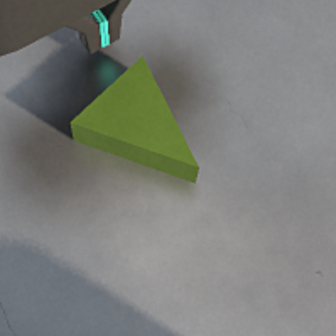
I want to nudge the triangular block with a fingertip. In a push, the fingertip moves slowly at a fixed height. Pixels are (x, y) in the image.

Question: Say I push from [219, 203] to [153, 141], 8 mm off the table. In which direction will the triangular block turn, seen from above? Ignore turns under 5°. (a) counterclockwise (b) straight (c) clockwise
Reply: b
